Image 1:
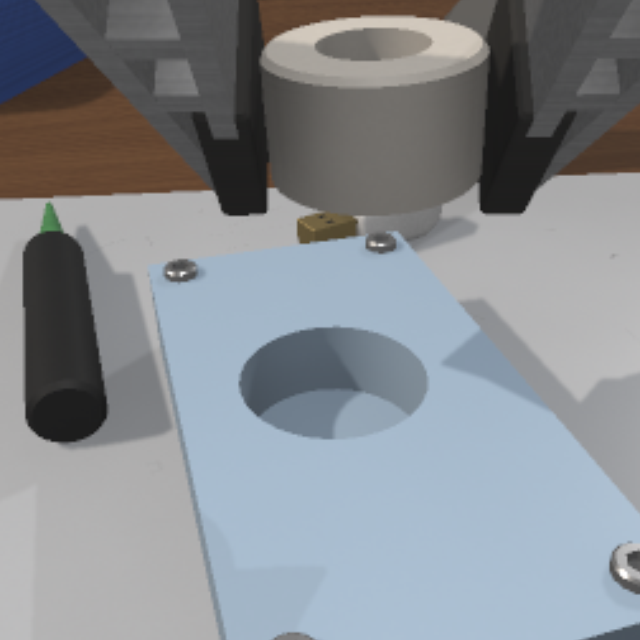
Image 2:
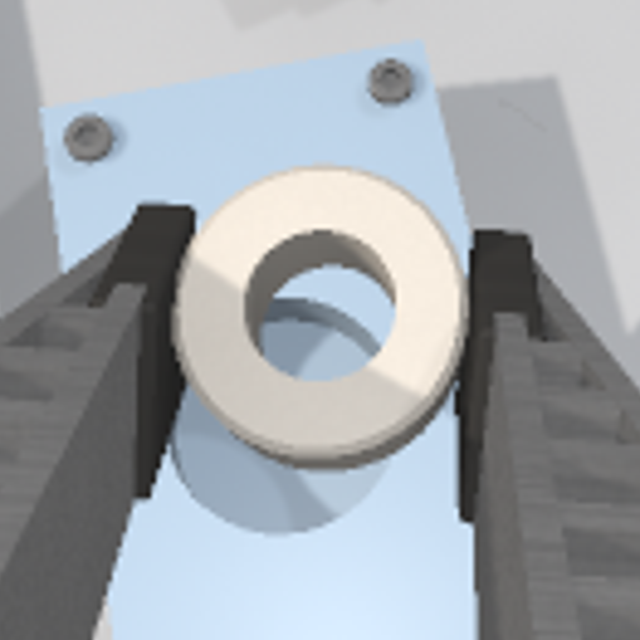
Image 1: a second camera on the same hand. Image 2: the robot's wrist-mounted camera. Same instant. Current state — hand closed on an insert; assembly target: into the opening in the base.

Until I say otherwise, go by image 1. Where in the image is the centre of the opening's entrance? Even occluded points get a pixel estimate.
[333, 377]
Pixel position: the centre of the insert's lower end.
[375, 168]
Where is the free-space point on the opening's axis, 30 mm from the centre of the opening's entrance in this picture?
[332, 183]
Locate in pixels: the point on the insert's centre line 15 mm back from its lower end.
[373, 46]
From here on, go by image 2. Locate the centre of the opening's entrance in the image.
[283, 412]
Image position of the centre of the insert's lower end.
[330, 334]
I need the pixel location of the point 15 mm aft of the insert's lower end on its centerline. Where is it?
[320, 305]
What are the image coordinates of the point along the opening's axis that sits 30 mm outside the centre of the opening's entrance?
[272, 362]
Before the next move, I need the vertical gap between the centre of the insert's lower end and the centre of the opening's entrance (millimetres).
30.9 mm
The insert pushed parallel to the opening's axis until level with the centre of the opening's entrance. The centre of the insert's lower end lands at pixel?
[332, 390]
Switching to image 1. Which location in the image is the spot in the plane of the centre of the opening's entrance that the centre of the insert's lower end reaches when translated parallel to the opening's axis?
[370, 365]
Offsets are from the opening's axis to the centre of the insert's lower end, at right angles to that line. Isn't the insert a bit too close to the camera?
No
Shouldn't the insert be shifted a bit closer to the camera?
Yes
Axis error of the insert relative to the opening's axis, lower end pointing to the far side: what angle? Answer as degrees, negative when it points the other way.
+3
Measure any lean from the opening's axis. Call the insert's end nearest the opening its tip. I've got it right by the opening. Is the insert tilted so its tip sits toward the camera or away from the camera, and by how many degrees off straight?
Tip away from the camera, 3°
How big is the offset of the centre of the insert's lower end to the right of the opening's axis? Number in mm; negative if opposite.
+5.4
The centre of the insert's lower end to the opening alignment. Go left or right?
left
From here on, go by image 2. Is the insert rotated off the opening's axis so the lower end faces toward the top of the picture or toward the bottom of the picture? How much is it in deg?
up, 2°
